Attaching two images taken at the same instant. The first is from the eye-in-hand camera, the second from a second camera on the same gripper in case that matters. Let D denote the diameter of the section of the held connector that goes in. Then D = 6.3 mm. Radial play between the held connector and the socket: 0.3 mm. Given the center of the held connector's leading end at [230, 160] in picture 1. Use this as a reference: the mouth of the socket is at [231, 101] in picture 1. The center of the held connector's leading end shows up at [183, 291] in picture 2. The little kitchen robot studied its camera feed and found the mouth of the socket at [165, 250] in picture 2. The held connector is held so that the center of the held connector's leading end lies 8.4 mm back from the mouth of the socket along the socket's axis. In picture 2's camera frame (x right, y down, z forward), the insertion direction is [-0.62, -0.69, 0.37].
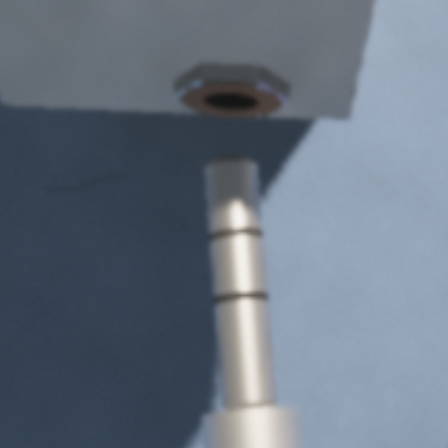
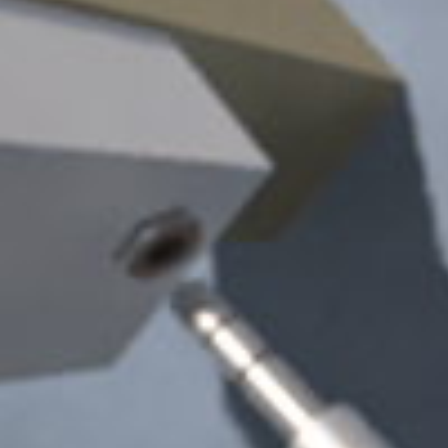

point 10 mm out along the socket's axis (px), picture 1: [227, 178]
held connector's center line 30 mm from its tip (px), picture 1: [249, 412]
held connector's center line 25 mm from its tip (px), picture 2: [294, 410]
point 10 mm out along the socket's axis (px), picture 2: [200, 300]
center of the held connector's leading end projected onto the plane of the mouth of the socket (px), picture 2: [153, 249]
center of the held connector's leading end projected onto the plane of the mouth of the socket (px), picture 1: [233, 94]
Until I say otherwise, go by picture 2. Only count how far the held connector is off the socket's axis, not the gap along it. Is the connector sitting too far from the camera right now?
No
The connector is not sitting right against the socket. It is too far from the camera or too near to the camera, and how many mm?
Too near to the camera, by 2 mm.
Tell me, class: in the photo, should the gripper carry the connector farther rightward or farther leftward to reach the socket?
It should carry it farther rightward.
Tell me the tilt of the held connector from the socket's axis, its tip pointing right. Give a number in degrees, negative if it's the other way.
-6
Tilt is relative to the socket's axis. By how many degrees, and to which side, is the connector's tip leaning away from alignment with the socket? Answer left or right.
6 degrees, left
